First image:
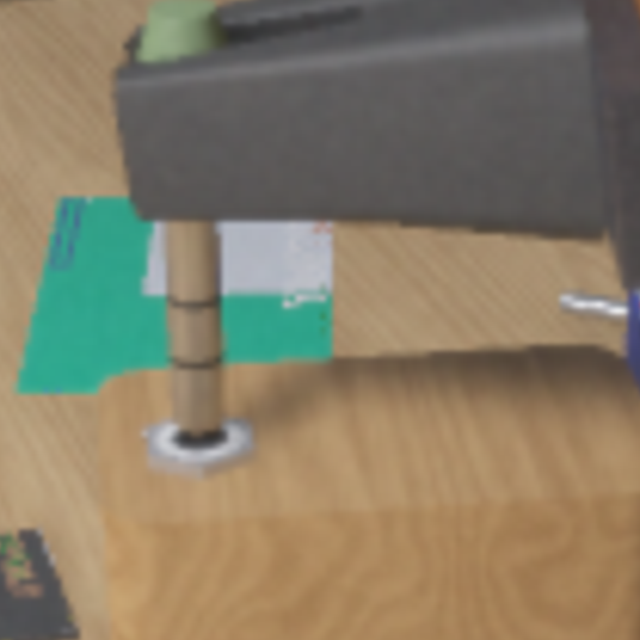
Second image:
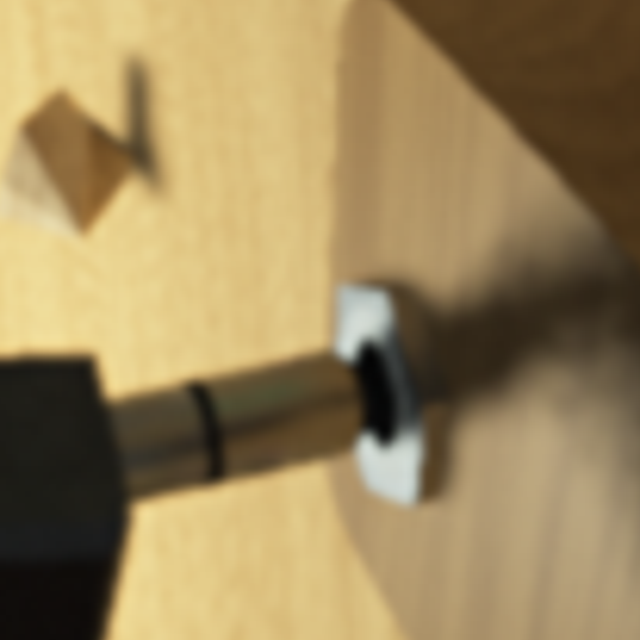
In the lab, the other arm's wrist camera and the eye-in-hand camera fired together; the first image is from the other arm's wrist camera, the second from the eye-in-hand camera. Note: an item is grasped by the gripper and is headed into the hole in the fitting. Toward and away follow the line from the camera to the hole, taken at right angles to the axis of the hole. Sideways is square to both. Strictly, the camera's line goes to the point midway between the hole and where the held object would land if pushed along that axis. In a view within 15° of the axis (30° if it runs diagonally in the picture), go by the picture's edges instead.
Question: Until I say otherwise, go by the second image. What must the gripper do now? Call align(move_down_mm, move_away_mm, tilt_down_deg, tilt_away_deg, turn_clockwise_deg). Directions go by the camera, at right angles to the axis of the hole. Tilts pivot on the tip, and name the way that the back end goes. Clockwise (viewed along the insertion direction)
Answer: align(0.1, 0.1, -1, 0, 0)
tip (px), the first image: [199, 427]
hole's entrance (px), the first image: [199, 438]
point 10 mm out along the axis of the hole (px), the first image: [195, 360]
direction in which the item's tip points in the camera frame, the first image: [0.03, 0.84, 0.54]
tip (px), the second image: [355, 396]
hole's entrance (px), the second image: [376, 394]
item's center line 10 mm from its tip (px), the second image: [189, 436]
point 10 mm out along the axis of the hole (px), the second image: [211, 431]
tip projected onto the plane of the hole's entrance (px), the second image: [376, 391]
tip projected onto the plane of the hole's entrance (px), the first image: [199, 437]
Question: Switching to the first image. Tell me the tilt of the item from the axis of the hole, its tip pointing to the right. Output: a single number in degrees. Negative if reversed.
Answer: -1
